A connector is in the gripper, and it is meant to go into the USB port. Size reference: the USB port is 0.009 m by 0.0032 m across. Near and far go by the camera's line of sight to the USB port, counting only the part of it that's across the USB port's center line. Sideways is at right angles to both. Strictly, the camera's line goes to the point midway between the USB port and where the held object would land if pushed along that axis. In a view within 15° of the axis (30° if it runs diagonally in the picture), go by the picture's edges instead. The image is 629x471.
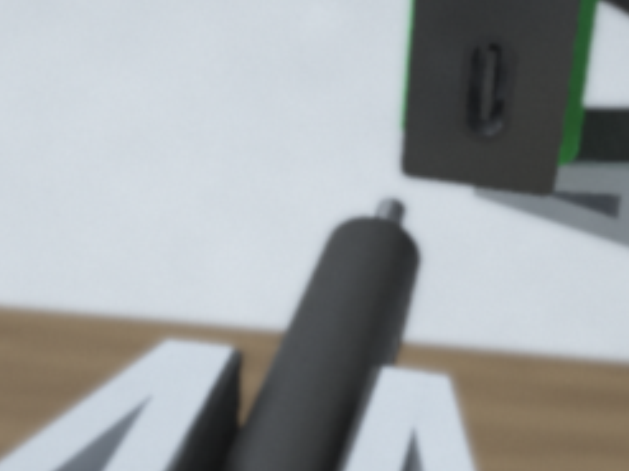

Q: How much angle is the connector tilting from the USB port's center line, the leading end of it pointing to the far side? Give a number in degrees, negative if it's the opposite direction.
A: 0

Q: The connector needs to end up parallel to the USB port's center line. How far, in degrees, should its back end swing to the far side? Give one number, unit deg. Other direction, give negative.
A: 0

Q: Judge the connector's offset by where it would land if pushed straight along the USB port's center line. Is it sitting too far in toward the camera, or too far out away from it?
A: Too far out away from it

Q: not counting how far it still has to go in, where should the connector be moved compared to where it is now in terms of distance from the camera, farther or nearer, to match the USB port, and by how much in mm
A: nearer, 10 mm

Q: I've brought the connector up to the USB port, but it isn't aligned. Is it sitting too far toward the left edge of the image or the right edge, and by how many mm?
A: The left edge, 4 mm

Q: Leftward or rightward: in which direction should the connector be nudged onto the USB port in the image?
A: Rightward

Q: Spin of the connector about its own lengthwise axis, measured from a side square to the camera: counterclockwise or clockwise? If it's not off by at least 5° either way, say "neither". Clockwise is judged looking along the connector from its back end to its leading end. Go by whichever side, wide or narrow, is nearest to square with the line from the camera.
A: Counterclockwise

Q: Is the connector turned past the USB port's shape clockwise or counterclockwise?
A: clockwise

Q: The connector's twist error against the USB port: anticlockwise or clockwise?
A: The twist error is clockwise.

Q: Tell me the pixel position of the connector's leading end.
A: [385, 238]

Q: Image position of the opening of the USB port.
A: [486, 89]

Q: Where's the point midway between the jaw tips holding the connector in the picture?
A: [304, 428]

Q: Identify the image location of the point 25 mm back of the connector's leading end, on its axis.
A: [306, 447]

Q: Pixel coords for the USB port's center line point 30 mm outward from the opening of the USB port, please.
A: [426, 285]
